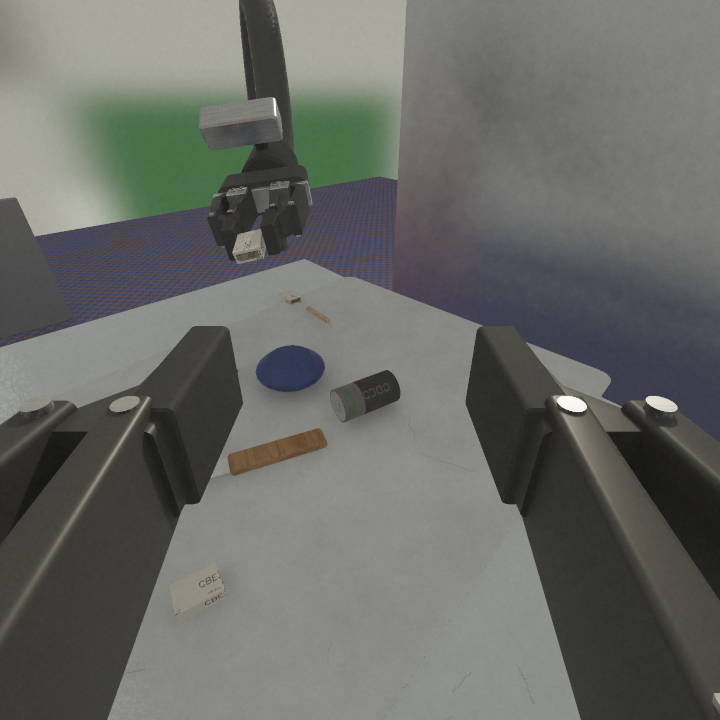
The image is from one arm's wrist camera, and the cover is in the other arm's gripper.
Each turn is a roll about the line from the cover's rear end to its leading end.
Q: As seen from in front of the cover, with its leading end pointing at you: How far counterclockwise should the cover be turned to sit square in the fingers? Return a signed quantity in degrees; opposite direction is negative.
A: -5
